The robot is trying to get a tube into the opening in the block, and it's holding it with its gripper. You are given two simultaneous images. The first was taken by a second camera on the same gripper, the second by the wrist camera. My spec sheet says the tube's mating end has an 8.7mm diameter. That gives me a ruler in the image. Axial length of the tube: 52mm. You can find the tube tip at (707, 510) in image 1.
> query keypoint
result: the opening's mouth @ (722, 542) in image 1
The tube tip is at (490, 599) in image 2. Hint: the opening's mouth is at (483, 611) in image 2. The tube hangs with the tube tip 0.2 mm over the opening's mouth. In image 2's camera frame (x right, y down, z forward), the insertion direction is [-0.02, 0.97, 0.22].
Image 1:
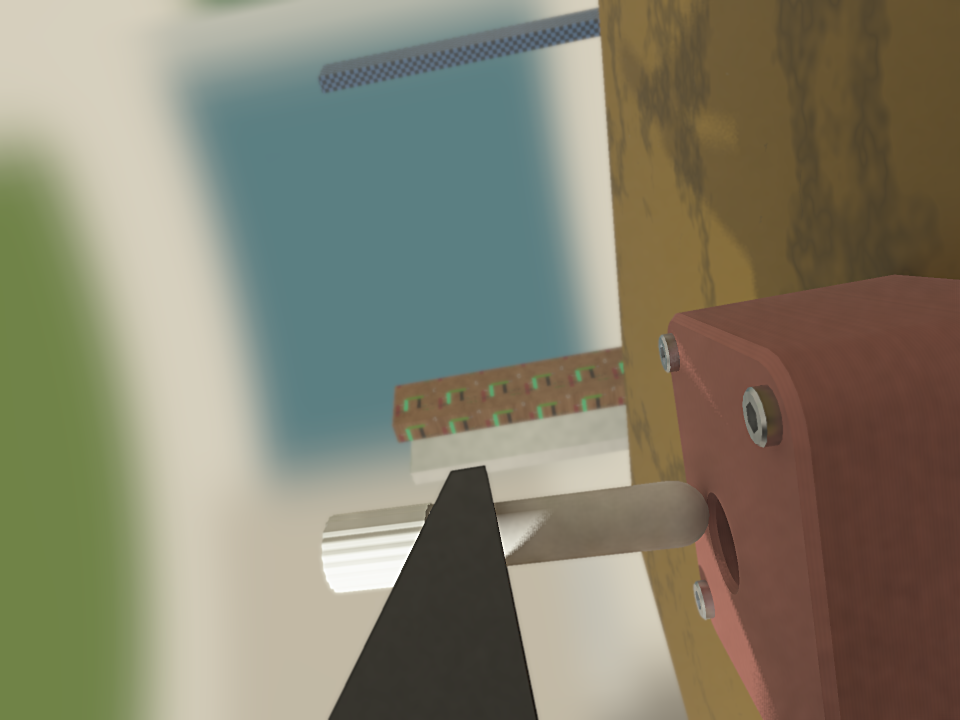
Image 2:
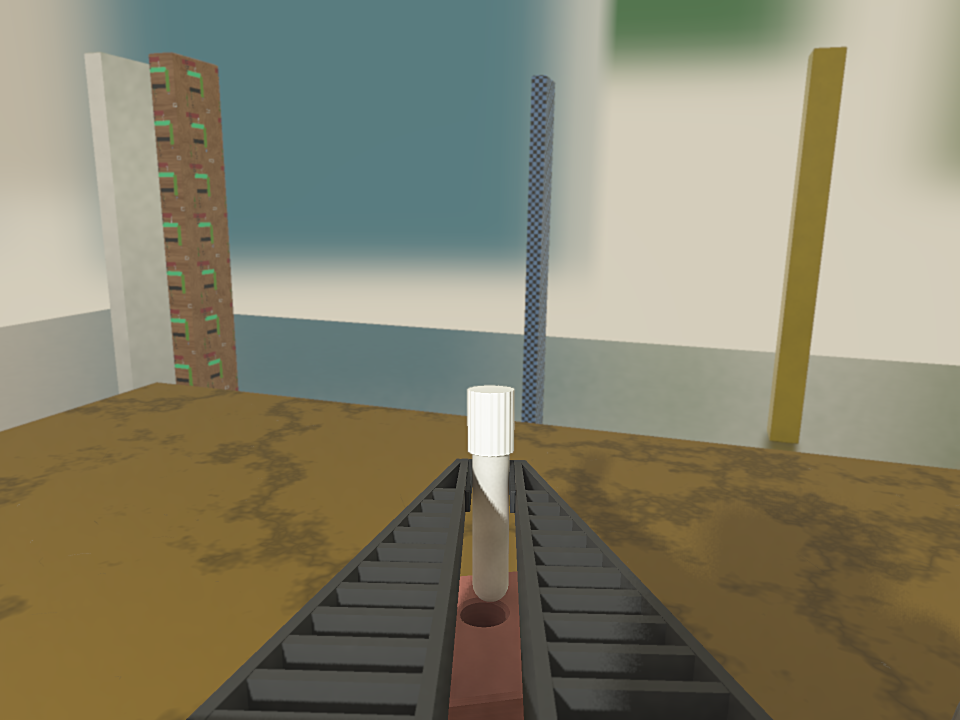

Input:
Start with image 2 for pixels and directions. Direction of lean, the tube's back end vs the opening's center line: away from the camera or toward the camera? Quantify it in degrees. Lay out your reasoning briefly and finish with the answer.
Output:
If it were straight, the tube would be seen about 59° from end-on
It's seen about 64° from end-on
Its back end leans 64 - 59 = 5° away from the camera, so its tip points toward the camera
Answer: 5° away

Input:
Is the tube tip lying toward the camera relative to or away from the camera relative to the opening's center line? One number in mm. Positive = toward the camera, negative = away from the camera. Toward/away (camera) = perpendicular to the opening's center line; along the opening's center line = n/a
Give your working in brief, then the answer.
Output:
Image 2: tip at (490, 599), opening at (483, 611)
Image 1: tip at (707, 510), opening at (722, 542)
Let g be the gap along the axis, d the offset away from image 2's camera, and s the offset to the right in image 2
s ≈ 1.7 mm
In image 2 it looks 2.8 mm out along the axis: 0.85 g + 0.53 d = 2.8
In image 1 it looks -4.3 mm across the axis (down is positive): -0.62 d - 0.78 s = -4.3
Solving: g = 0.3 mm, d = 4.8 mm
Answer: -4.8

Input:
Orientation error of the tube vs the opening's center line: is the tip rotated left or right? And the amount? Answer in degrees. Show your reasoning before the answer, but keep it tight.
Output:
Tip at (490, 599)
50 mm back along its center line: (491, 396)
If it were straight, that would be at (494, 401)
The difference has a component of 3.6 px left
At about 4.35 px/mm, that's 3.6 / 4.35 = 0.8 mm
Its back end leans asin(0.8 / 50) = 1° that way, so its tip points right
Answer: 1° right
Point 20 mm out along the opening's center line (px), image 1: (564, 566)
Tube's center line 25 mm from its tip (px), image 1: (520, 531)
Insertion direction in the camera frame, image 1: [0.98, -0.17, -0.07]
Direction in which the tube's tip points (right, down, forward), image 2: [0.00, 0.99, 0.13]
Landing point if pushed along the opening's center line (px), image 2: (490, 600)
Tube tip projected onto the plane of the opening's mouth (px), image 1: (709, 509)

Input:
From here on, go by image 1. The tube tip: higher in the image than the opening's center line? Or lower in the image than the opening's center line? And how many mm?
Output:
4.3 mm higher

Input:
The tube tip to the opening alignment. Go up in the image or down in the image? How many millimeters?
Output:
4.3 mm down

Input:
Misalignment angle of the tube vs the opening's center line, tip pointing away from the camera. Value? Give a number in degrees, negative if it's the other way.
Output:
-5

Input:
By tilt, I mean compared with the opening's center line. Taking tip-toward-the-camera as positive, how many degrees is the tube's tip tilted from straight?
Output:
5 degrees
